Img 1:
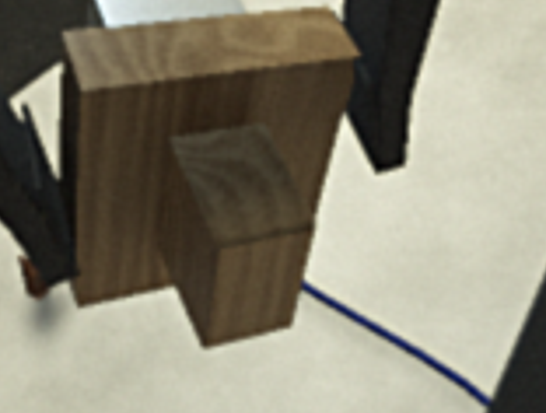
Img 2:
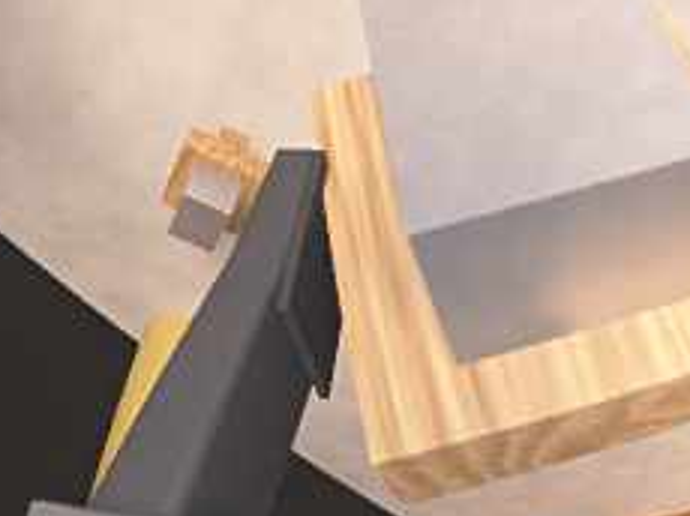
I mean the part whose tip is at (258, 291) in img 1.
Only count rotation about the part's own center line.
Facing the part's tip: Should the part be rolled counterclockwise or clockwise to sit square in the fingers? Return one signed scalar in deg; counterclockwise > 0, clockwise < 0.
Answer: +17.0

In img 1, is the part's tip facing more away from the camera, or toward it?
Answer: toward

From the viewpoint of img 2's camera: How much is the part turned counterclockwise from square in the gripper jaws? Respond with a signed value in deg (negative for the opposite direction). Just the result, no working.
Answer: +17.0
